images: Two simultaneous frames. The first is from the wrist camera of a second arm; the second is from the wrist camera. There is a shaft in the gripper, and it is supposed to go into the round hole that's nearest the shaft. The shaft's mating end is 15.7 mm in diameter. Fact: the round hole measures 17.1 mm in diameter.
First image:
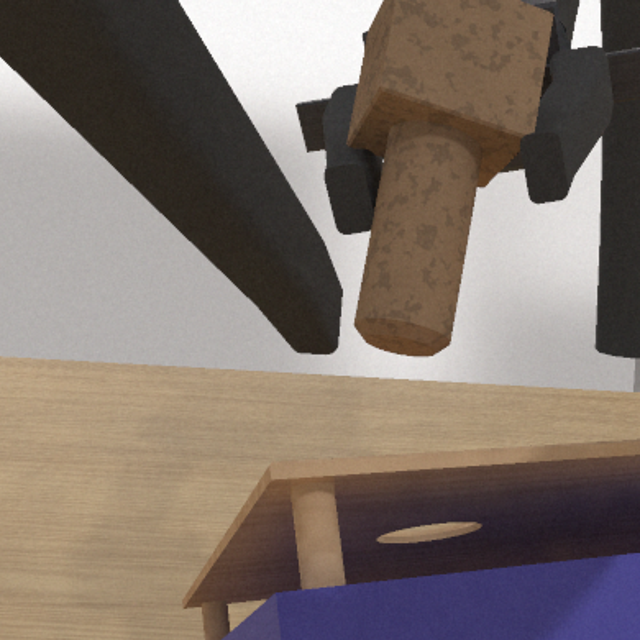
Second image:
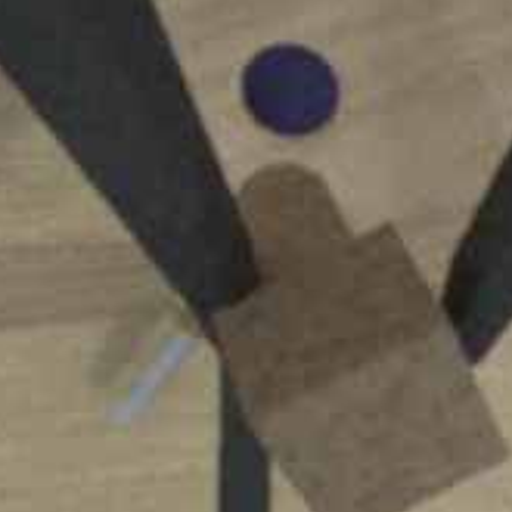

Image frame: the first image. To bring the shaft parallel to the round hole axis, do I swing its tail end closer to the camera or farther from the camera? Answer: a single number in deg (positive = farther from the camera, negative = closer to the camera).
3
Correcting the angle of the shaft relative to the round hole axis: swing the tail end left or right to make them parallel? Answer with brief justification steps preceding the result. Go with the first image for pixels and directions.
Tip at x=400, y=346
50 mm back along its center line: x=450, y=62
If it were straight, that would be at x=362, y=63
The difference has a component of 87.5 px right
At about 5.97 px/mm, that's 87.5 / 5.97 = 14.7 mm
Its tail end leans asin(14.7 / 50) = 17° that way, so its tip points left
So: Left
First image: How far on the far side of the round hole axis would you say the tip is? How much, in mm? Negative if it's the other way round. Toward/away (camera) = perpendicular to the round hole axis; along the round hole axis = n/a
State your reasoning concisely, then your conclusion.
The first image: tip at x=400, y=346, round hole at x=427, y=520
The second image: tip at x=278, y=203, round hole at x=289, y=95
Let g be the gap along the axis, d the offset away from the first image's camera, and s the offset to the right in the first image
s ≈ -0.6 mm
In the first image it looks 28.6 mm out along the axis: 0.99 g - 0.16 d = 28.6
In the second image it looks 15.9 mm out along the axis: 0.42 g - 0.87 d - 0.26 s = 15.9
Solving: g = 28.2 mm, d = -4.5 mm
So: -4.5
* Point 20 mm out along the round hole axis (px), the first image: x=411, y=401
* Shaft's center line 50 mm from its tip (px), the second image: x=370, y=403
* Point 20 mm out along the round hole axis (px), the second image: x=281, y=150
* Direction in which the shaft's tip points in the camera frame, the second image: [-0.32, -0.66, 0.68]
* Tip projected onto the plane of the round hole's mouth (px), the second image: x=290, y=121
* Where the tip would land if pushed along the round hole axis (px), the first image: x=423, y=516
